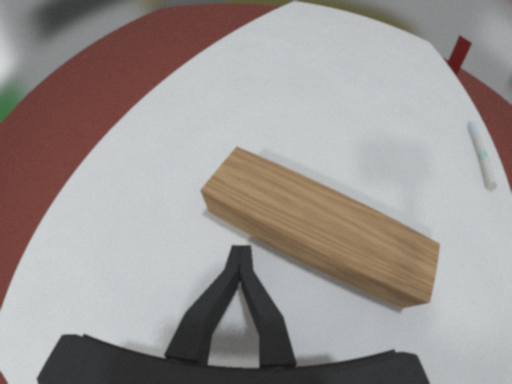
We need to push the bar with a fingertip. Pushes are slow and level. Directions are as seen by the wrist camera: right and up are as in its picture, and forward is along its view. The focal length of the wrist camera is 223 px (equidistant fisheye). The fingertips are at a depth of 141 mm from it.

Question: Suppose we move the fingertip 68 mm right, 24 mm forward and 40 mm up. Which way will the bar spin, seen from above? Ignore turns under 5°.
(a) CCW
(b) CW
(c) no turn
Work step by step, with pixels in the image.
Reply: The push goes from [241, 254] to [332, 193].
In the image, it goes mostly right.
The center of mass is at [326, 230].
The push's line passes above the center of mass.
Pushing right, above the center of mass, turns it clockwise.
Answer: b

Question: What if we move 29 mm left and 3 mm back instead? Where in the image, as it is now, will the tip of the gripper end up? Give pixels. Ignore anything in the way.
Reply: [196, 254]

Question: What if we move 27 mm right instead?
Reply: [282, 254]

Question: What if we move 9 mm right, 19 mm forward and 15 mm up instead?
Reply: [256, 226]

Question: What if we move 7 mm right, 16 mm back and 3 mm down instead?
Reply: [252, 267]
